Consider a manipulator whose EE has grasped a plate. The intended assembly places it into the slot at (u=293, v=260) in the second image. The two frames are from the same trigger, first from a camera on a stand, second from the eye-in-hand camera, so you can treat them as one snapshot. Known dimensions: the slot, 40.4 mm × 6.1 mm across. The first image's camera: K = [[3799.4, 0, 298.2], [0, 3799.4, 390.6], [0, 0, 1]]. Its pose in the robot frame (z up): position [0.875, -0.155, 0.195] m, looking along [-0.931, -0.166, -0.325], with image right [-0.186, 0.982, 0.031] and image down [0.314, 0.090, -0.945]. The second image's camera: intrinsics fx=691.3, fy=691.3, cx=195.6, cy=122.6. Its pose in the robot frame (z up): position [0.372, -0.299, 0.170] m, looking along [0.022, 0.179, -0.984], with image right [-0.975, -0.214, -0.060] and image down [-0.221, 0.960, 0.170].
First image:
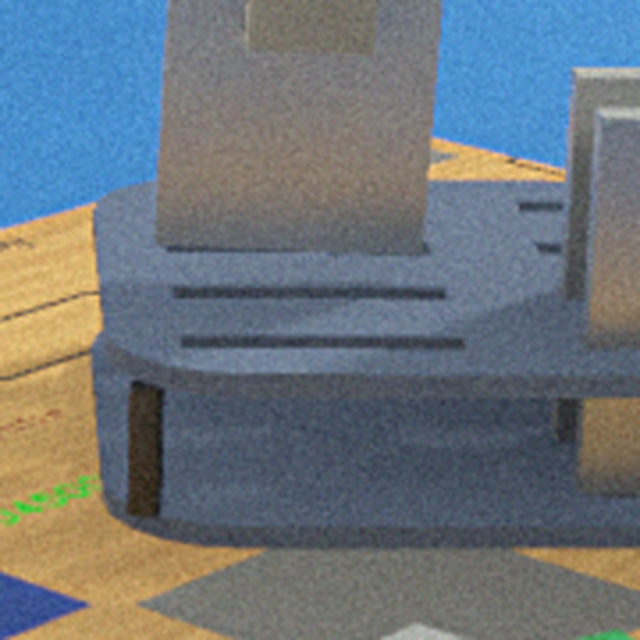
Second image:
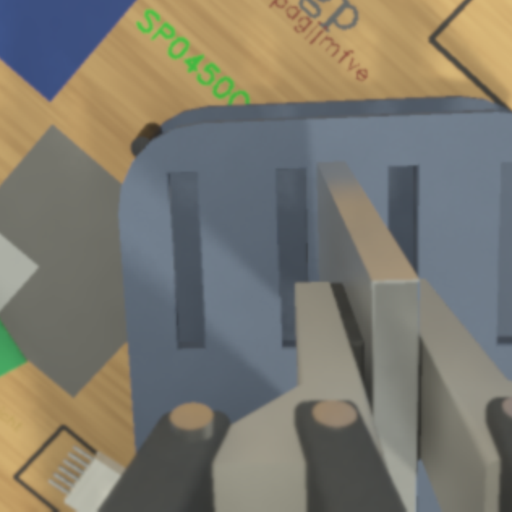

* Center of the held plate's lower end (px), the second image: (332, 254)
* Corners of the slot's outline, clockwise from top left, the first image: (172, 285), (443, 286), (448, 299), (174, 297)
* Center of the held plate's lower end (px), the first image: (287, 246)
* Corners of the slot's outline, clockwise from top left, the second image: (276, 170), (305, 169), (310, 347), (282, 347)
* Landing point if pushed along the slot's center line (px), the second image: (329, 246)
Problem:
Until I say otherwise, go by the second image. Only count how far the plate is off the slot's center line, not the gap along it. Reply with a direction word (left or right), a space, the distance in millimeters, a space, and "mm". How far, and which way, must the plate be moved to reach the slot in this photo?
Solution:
left 8 mm
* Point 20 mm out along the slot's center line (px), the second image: (302, 299)
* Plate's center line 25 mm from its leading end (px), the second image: (353, 310)
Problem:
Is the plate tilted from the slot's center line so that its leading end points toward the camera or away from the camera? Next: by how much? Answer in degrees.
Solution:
Toward, 2°
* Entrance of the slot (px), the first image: (310, 292)
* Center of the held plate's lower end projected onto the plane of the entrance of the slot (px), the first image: (286, 276)
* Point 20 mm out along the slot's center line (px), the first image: (314, 161)
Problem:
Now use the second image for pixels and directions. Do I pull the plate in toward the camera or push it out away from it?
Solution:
Push it out away from the camera, 1 mm.
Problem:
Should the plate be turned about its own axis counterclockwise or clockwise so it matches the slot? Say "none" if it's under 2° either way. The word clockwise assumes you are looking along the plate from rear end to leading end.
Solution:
none
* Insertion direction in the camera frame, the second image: [0.06, -0.17, 0.98]
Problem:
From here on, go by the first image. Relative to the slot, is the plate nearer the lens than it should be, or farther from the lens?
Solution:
Farther
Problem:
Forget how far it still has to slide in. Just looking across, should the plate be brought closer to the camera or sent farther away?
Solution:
closer
